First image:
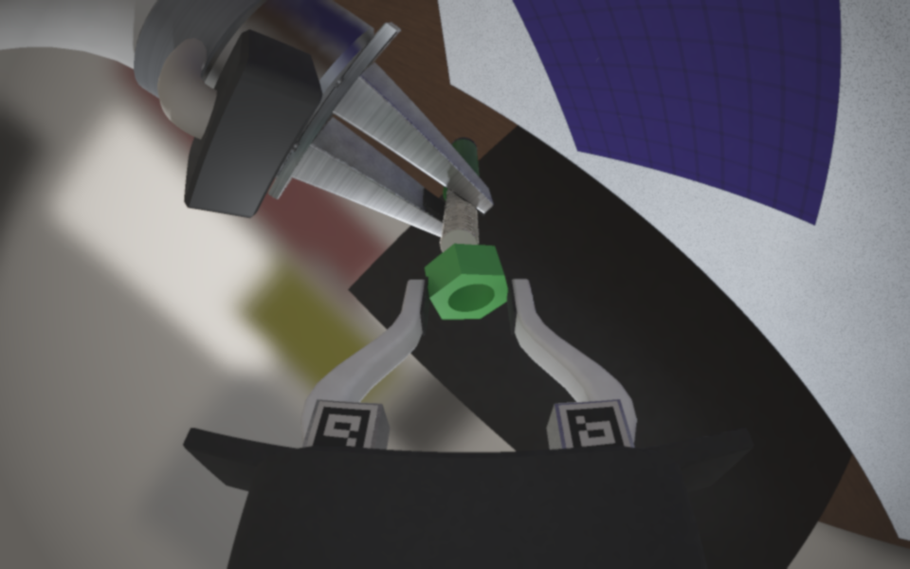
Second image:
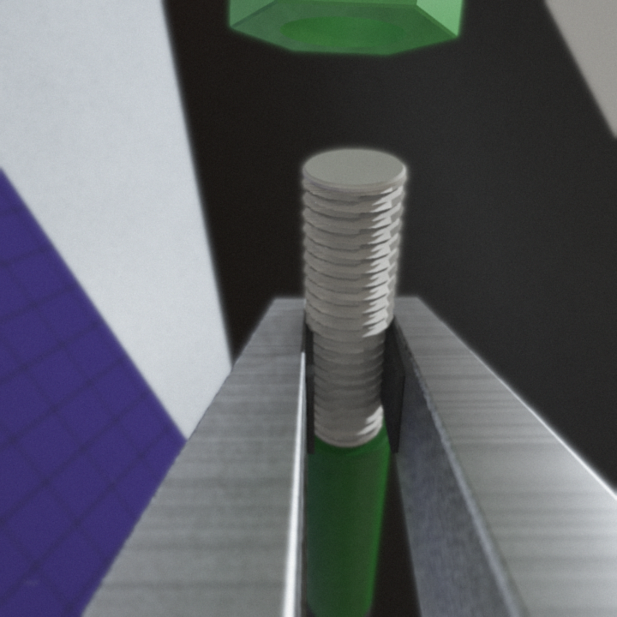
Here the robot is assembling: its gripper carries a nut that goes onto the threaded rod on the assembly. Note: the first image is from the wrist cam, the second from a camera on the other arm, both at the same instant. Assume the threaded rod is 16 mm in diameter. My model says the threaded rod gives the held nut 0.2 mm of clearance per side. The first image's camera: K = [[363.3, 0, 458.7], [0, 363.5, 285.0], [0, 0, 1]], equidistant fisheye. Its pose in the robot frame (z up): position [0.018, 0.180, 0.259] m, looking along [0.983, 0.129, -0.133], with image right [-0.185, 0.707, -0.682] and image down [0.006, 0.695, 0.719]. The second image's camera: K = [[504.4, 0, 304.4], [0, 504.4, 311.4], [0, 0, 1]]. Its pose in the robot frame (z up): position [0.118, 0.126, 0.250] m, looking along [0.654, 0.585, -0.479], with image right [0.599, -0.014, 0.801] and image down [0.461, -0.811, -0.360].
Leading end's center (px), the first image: (464, 268)
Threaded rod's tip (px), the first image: (459, 245)
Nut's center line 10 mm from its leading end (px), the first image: (469, 290)
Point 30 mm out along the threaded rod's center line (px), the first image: (457, 291)
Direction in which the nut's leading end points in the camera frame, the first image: [-0.18, -0.79, 0.59]
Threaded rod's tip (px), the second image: (353, 165)
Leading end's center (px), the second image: (342, 33)
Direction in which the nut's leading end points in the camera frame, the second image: [-0.05, 0.95, 0.29]
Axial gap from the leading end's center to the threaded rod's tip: 17 mm
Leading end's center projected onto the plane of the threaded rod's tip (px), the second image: (340, 163)
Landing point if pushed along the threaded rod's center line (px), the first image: (464, 244)
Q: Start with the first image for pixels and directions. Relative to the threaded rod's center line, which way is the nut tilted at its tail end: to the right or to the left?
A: Right
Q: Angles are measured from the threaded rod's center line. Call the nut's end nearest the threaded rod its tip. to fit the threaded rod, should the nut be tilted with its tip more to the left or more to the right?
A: right
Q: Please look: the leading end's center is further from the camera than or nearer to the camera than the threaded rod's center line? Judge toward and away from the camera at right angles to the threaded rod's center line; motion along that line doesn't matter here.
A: Nearer
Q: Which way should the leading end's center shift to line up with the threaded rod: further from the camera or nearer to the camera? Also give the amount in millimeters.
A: Further, 1 mm
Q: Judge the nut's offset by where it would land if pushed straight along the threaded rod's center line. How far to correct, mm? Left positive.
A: 2 mm
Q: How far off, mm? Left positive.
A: -2 mm
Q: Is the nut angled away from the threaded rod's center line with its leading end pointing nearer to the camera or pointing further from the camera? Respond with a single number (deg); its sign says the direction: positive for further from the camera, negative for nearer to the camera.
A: -16
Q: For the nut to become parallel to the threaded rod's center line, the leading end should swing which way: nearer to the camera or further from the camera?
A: Further
